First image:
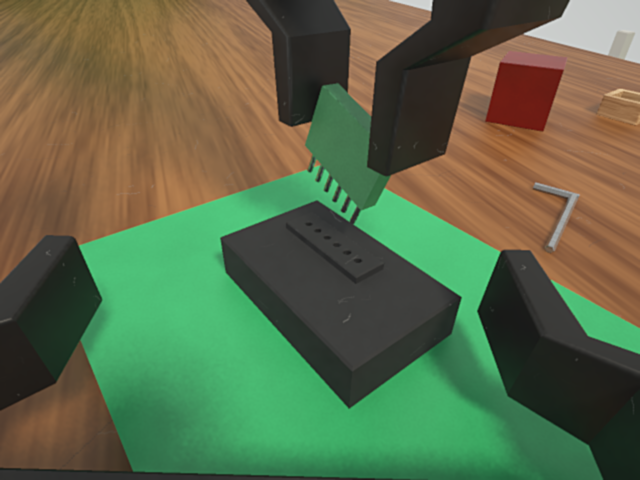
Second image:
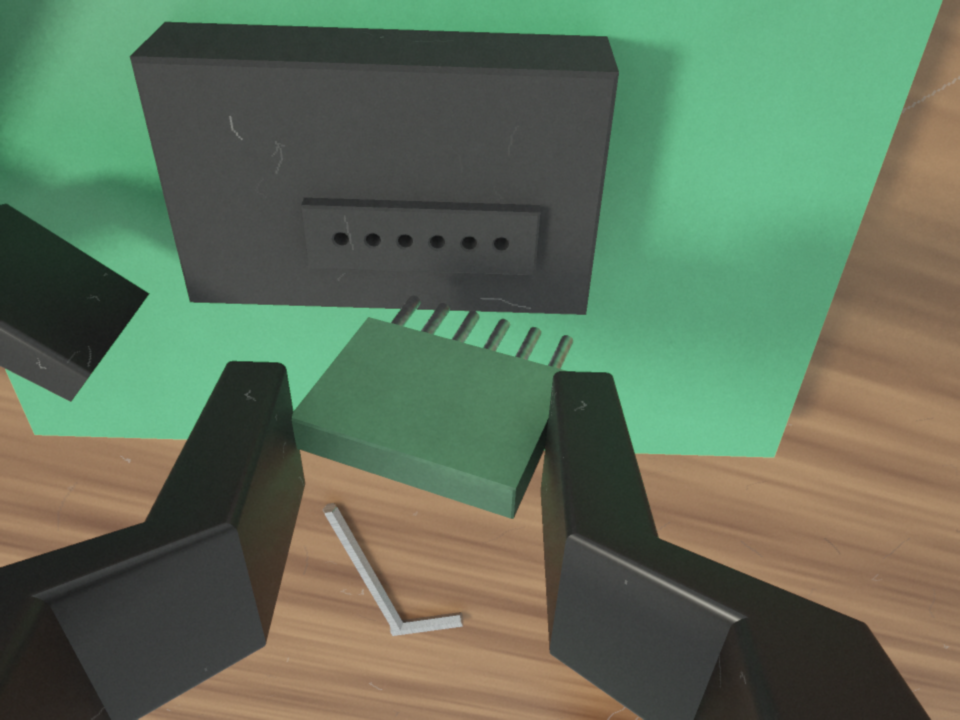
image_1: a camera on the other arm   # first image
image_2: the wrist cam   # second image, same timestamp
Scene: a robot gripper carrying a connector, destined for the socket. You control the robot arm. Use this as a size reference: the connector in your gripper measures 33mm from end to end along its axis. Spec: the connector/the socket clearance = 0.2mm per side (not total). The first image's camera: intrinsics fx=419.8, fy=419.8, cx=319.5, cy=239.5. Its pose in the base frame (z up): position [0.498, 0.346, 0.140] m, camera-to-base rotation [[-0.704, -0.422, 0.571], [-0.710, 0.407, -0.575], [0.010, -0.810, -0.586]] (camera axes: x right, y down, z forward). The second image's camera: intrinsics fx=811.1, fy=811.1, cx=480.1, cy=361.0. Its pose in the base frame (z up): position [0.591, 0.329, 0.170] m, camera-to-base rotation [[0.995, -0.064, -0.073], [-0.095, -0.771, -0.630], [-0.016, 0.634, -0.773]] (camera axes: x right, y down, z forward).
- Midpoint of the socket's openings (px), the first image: (331, 240)
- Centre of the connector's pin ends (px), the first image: (330, 195)
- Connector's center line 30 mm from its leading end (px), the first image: (359, 123)
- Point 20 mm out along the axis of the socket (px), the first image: (333, 186)
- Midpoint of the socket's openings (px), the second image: (421, 242)
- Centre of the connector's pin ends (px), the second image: (489, 319)
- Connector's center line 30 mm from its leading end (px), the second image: (406, 454)
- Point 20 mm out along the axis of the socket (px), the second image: (411, 317)
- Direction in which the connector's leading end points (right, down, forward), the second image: [0.36, -0.62, 0.69]
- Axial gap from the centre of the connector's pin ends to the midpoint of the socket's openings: 9.3 mm
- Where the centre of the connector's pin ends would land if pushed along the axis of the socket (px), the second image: (489, 286)
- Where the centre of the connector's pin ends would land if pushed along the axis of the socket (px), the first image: (329, 218)
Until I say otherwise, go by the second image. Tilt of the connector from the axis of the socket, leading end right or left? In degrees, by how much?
Right, 20°
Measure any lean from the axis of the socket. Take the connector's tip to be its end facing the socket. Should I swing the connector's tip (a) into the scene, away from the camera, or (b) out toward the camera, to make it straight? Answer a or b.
a
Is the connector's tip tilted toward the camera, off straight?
Yes.
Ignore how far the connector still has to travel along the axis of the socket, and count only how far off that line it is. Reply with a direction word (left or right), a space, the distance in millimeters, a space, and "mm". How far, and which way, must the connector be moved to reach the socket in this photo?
left 11.5 mm
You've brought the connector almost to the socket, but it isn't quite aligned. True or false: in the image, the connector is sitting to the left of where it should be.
False
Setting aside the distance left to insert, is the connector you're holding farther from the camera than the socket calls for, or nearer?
Farther
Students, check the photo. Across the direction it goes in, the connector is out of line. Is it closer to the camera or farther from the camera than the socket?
Farther
